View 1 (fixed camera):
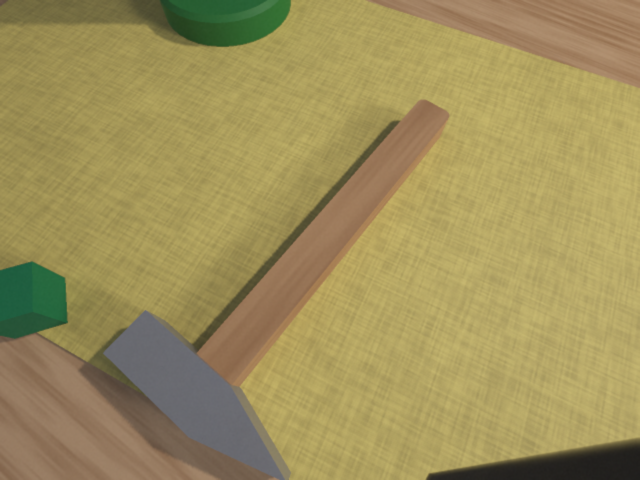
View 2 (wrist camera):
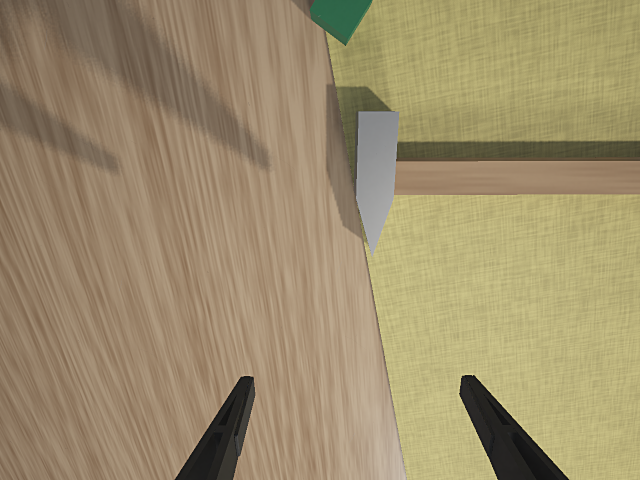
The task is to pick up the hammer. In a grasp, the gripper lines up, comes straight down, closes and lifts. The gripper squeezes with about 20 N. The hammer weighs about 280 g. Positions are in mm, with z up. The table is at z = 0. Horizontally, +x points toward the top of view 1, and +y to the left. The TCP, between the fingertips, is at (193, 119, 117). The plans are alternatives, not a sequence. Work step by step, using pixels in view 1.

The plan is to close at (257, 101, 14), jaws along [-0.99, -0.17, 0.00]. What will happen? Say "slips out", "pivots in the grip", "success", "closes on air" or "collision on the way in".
Open fingertips: (325, 268) and (361, 469)
Their height above the table: 14 mm
Way in: a finger hits the hammer at (328, 265).
Answer: collision on the way in

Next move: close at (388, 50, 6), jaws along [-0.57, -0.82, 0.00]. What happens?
Open fingertips: (364, 94) and (486, 157)
Their height above the table: 6 mm
Way in: clear.
The fingers overlap it by 11 mm from their tips.
Width at the pads: 19 mm
Once gripped, the pads press on it head-on.
Weight: about 280 g
Center of mass: (214, 364), 168 mm horizontally from the middle of where it's gripped
That's more twist than the pads can resist.
Answer: It swings in the fingers, since they grip too far from its center of mass.
